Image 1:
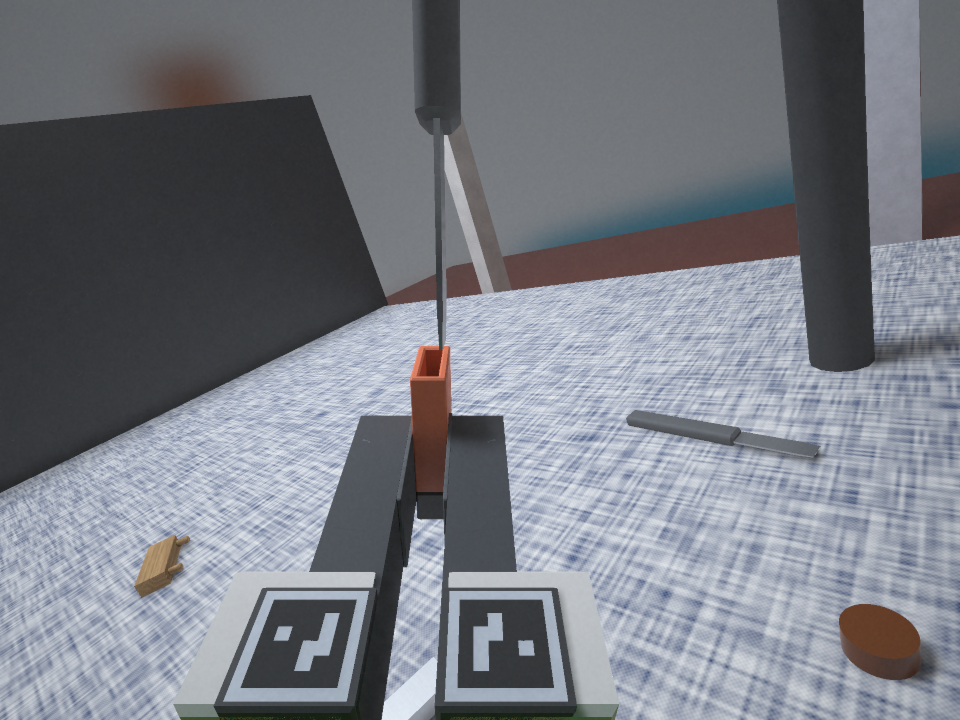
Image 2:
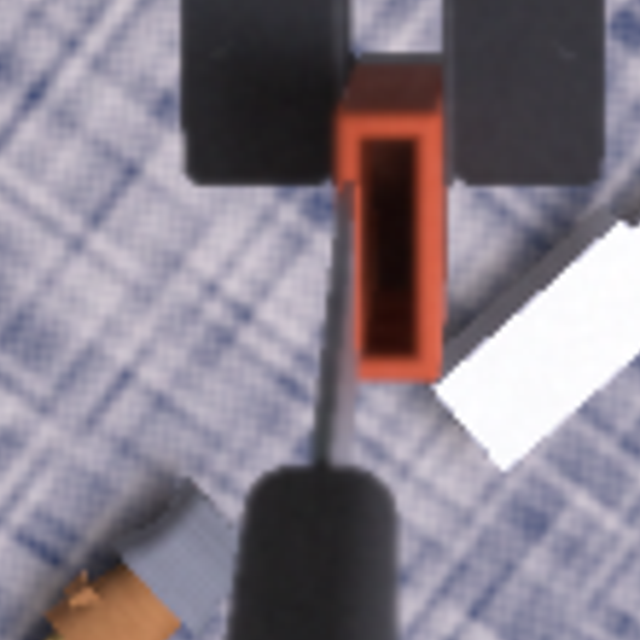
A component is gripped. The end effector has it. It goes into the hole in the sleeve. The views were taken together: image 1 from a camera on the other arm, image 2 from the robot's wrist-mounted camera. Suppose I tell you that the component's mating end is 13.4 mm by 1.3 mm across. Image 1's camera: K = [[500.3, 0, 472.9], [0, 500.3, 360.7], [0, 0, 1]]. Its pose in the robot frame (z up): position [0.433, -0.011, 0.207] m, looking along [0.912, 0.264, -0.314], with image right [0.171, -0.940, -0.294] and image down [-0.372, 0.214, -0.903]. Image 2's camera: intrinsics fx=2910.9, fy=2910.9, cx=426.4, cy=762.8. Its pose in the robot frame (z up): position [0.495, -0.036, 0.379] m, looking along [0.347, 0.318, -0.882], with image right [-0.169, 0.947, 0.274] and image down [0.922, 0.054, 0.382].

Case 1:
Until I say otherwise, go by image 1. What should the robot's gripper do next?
Tilt the component's tail end 12° closer to the camera, pivoting on its tip. Move the component 3 mm left. Then guide it straight in.

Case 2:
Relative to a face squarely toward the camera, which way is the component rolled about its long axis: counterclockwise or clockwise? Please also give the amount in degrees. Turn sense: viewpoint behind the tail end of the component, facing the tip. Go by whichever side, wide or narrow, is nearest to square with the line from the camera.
clockwise, 4°
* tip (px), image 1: (442, 345)
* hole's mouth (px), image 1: (431, 360)
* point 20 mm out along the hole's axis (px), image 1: (428, 272)
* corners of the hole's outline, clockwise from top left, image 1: (425, 348), (442, 348), (438, 375), (418, 375)
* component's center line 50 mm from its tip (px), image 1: (438, 105)
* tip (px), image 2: (350, 258)
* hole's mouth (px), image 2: (387, 249)
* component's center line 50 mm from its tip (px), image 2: (319, 597)
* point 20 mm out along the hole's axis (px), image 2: (377, 303)
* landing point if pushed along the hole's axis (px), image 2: (352, 249)
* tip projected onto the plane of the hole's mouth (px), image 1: (443, 360)
